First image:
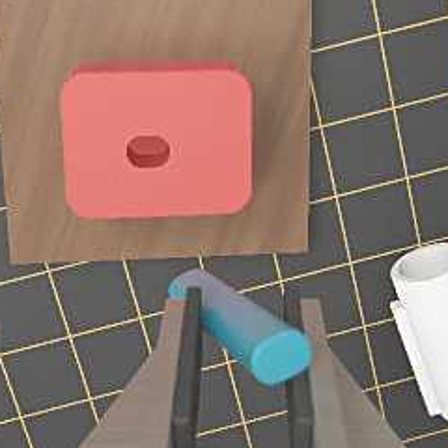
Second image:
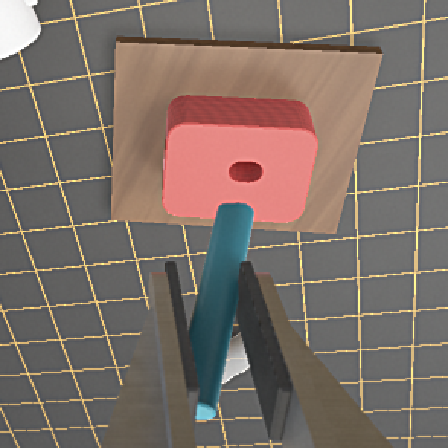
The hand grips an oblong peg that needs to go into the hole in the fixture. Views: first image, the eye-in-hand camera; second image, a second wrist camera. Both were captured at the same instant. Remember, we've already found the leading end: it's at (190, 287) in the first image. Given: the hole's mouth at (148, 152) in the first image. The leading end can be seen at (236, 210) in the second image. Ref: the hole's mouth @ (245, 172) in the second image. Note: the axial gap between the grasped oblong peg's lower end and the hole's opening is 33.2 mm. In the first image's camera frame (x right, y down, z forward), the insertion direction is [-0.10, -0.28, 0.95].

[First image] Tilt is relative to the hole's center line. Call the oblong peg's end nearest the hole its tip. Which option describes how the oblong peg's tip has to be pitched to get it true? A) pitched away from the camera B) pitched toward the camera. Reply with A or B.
B
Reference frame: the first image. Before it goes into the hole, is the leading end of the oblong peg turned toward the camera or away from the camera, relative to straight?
away
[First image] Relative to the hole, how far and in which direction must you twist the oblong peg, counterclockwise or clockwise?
Twist it 20° clockwise.
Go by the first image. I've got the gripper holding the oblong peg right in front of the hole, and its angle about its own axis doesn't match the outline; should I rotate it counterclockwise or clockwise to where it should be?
Rotate it 20° clockwise.
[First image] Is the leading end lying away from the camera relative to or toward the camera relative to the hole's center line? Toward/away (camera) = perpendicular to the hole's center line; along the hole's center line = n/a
away
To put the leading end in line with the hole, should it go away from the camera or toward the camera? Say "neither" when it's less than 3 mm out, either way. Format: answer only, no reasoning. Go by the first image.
toward
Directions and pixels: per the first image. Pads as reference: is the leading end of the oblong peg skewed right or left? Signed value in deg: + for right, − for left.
-17
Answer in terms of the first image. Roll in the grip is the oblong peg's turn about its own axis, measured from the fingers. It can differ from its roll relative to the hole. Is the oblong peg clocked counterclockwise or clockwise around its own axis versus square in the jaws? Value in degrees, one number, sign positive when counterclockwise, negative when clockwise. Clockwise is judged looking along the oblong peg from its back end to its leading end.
22
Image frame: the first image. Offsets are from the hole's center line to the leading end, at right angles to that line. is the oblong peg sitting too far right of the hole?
yes
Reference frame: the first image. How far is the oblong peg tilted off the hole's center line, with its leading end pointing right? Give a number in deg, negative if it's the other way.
-12
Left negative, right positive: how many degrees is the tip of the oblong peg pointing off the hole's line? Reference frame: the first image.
-12°
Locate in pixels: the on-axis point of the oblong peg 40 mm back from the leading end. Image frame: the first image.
(272, 350)
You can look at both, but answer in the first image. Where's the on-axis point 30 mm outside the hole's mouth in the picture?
(149, 198)
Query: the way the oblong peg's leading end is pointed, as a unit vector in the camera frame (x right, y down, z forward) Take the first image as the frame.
[-0.29, -0.08, 0.95]
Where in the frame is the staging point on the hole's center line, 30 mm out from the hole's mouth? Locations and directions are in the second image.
(256, 254)
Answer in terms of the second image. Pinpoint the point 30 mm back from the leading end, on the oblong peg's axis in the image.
(208, 338)
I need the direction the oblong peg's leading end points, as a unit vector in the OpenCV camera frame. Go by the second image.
[0.29, -0.71, 0.64]
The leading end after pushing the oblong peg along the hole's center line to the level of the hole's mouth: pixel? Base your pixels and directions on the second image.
(226, 121)
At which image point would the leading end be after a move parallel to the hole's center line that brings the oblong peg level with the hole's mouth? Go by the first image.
(182, 222)
